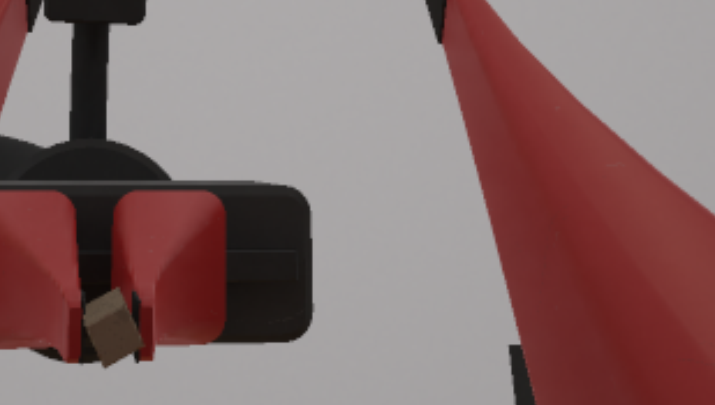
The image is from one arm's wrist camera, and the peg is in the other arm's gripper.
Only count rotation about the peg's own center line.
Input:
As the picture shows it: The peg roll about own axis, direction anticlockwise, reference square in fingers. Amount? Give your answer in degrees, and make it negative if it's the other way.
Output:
27
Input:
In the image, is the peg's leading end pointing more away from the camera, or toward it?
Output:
Toward
